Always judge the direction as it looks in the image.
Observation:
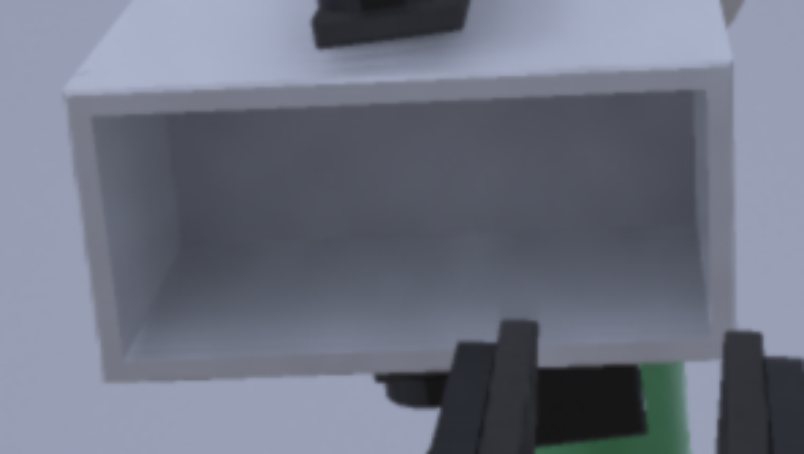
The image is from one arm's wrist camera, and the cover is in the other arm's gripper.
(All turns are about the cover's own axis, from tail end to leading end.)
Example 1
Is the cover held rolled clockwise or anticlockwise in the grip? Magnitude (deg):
Clockwise, 5 degrees
